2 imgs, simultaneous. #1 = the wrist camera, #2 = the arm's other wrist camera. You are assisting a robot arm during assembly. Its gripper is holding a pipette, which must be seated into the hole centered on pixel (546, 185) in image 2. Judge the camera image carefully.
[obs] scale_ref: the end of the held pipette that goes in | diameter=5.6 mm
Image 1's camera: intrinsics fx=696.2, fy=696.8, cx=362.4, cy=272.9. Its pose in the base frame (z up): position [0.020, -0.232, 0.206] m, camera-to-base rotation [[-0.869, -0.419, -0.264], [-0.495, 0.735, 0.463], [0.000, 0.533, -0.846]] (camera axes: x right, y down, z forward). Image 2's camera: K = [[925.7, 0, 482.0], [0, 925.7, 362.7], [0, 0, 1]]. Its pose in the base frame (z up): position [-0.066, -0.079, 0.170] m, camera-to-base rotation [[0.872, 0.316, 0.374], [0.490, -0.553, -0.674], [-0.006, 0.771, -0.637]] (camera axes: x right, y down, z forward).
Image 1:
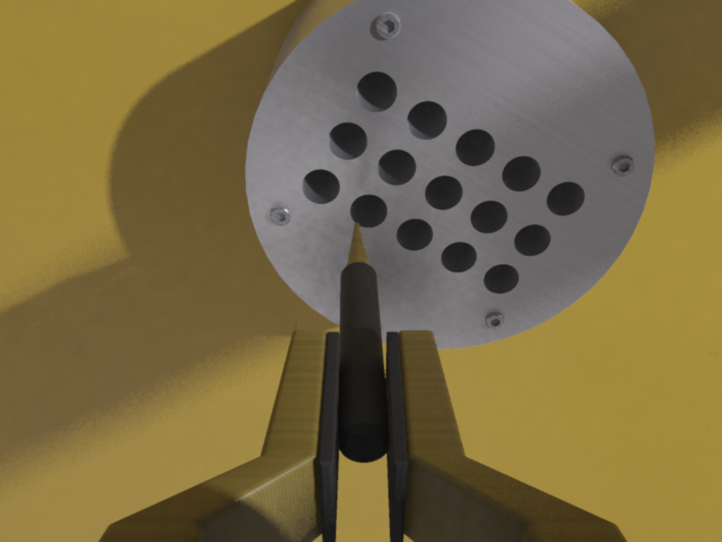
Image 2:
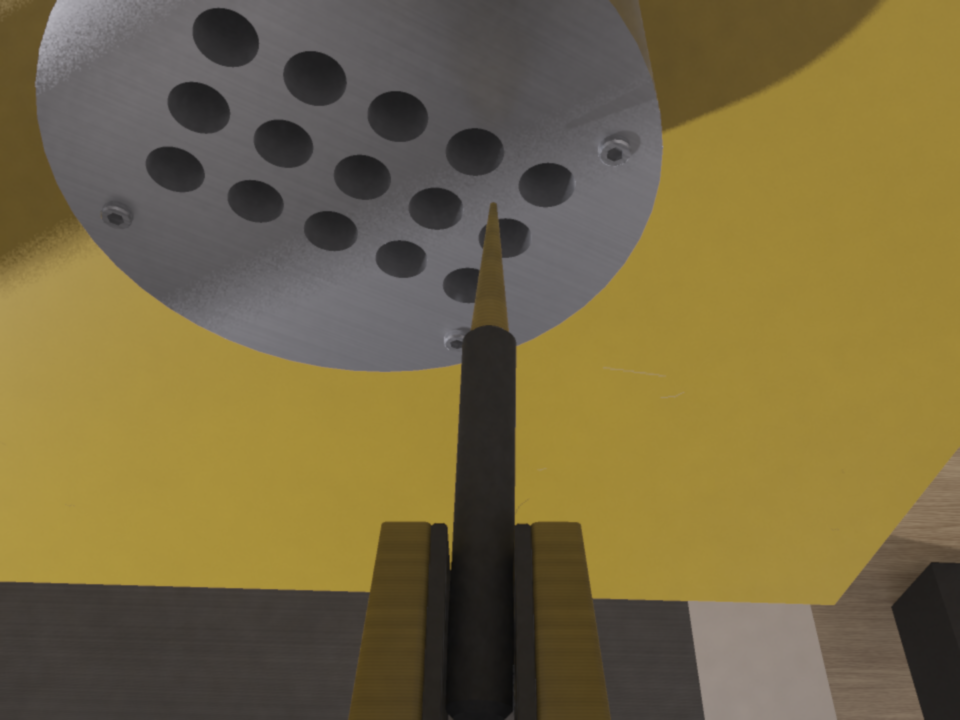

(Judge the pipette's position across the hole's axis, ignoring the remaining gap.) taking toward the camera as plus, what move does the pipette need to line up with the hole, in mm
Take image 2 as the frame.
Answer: -5.4 mm

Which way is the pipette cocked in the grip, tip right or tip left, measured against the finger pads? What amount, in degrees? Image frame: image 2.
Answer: right, 1°

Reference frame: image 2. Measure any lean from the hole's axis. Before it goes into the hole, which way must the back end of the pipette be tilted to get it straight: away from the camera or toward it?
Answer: The back end must be tilted 4° toward the camera.

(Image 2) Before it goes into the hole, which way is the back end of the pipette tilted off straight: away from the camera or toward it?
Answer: The back end is tilted 4° away from the camera.
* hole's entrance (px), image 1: (320, 186)
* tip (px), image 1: (356, 224)
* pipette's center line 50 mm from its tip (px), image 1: (360, 339)
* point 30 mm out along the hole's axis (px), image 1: (313, 247)
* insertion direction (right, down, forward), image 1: [0.00, -0.53, 0.85]
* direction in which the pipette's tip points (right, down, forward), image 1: [-0.02, -0.47, 0.88]
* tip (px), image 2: (493, 204)
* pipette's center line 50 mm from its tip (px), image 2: (485, 489)
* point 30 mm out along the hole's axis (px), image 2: (554, 317)
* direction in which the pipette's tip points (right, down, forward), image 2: [0.03, -0.81, 0.58]
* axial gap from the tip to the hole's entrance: 1.06 cm
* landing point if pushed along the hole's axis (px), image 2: (493, 162)
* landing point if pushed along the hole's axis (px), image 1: (357, 204)
